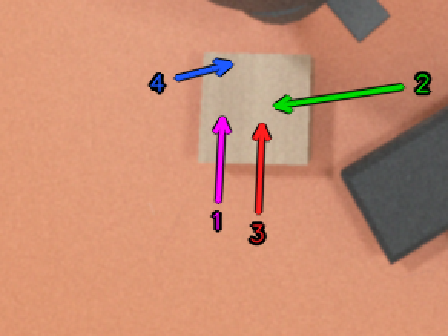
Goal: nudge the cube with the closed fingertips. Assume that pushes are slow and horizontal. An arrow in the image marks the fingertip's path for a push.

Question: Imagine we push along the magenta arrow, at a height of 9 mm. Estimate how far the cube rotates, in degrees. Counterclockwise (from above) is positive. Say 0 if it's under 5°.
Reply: -37
